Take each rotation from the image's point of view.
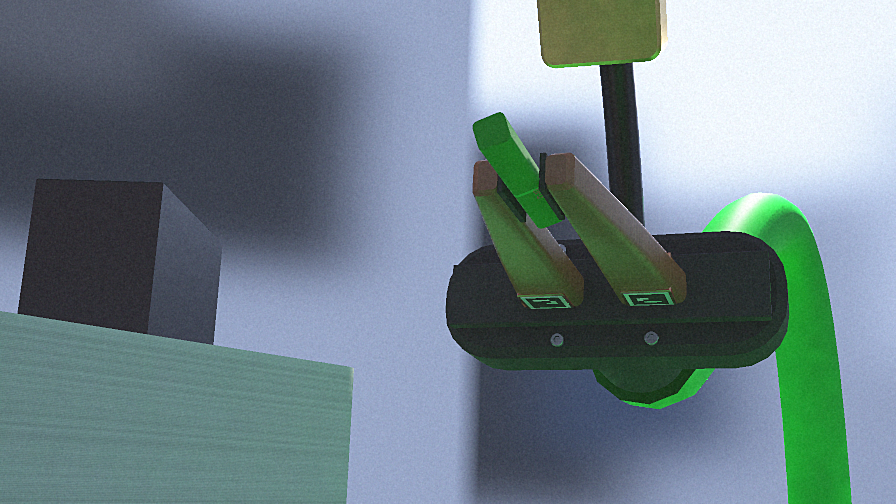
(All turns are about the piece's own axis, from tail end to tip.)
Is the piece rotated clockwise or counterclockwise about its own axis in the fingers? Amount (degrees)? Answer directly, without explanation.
19 deg counterclockwise
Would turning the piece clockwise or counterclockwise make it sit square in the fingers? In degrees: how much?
19 deg clockwise
